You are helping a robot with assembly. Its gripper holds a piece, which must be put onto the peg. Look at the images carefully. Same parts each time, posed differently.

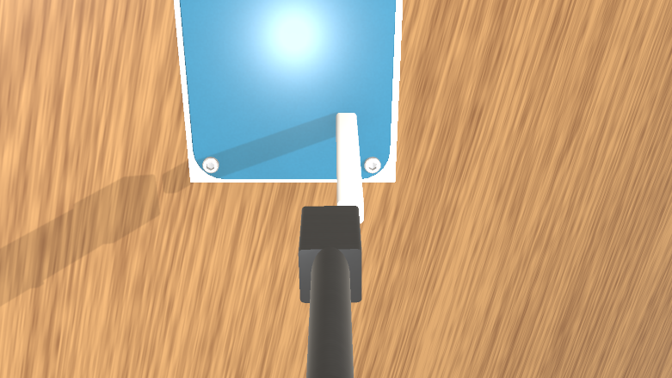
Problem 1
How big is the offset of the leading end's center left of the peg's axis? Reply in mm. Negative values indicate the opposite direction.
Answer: 5
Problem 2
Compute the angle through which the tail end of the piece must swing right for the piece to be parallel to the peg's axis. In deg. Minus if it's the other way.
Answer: 0
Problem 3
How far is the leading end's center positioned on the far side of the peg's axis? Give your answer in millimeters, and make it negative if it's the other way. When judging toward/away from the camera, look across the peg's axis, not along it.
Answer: 1
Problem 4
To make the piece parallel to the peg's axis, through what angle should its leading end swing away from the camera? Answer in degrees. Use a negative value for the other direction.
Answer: 0

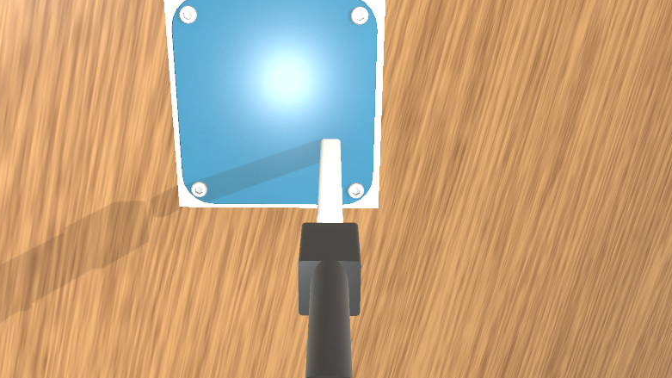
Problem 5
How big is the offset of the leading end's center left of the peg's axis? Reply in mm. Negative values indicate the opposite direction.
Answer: 0
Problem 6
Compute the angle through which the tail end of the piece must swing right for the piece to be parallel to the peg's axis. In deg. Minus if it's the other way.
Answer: 0
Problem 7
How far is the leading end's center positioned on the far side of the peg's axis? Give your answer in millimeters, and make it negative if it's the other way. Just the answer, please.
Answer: 0
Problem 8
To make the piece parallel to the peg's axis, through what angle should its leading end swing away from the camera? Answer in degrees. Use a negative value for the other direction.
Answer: 0

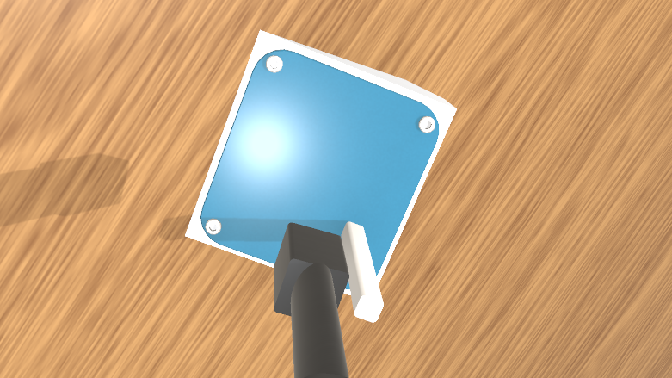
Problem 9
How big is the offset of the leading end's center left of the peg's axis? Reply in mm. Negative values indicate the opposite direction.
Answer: 13
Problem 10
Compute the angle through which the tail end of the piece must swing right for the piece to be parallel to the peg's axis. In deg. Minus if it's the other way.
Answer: -1
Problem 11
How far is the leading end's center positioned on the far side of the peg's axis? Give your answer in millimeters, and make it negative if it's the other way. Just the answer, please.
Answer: -20
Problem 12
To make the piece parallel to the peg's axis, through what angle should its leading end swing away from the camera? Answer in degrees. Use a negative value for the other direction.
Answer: 5

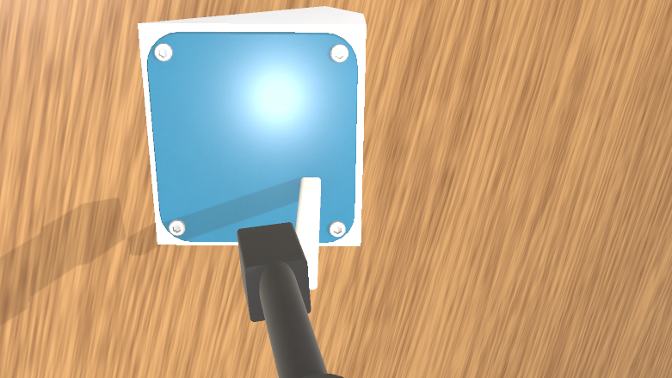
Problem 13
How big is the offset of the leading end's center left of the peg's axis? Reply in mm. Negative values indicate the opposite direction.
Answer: 9
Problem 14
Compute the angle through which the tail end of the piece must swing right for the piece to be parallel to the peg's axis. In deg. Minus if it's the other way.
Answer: -11
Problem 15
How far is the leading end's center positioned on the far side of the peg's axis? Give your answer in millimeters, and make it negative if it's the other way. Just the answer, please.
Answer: -8
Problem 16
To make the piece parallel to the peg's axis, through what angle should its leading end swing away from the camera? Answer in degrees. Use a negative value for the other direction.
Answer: -2

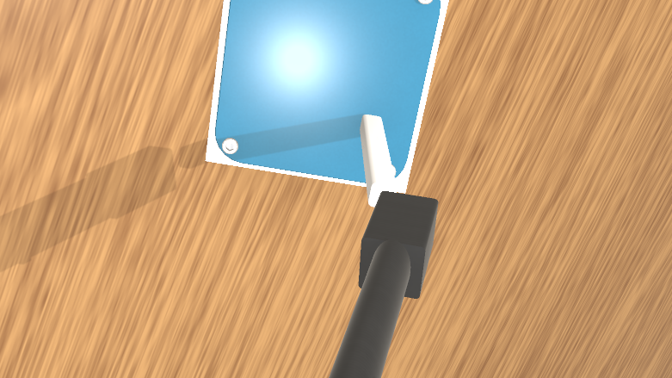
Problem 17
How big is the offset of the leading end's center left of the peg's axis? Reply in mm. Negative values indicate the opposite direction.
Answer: -5
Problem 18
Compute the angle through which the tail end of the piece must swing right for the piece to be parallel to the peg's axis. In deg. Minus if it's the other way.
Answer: 16
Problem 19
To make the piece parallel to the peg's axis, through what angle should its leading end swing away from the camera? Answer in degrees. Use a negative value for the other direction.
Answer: 5

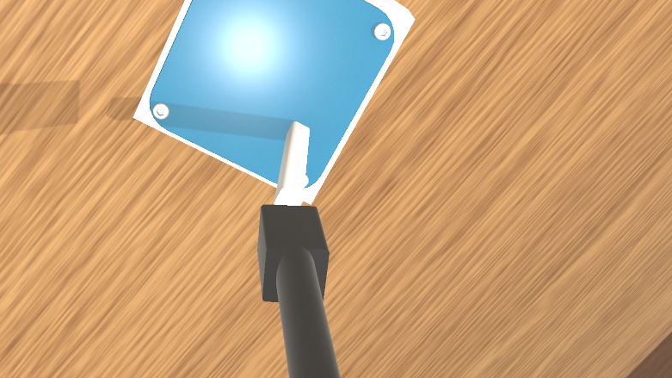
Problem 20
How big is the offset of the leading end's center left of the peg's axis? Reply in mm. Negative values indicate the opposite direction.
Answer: -1
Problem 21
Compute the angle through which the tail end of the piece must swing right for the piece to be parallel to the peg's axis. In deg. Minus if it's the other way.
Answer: -9
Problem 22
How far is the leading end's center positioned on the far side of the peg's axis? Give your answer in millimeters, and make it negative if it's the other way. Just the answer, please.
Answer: -2
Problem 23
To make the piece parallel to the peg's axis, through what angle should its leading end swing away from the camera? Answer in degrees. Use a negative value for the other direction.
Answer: 3

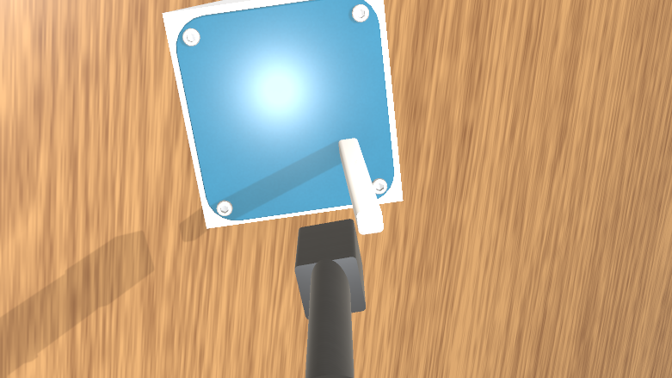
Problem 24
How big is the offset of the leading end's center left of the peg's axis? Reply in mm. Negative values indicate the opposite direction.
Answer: 10
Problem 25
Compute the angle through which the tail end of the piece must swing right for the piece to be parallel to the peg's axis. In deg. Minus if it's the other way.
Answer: 4

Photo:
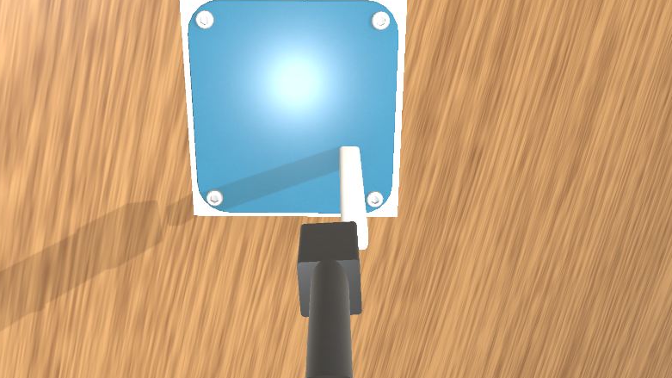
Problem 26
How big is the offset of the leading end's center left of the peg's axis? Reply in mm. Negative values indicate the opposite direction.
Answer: 6
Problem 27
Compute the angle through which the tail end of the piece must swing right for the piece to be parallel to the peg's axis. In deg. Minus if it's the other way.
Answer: 0
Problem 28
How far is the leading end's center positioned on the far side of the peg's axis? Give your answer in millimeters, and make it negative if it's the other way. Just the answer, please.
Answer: -1
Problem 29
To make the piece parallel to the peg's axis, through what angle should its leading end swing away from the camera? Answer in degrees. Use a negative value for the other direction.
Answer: 0
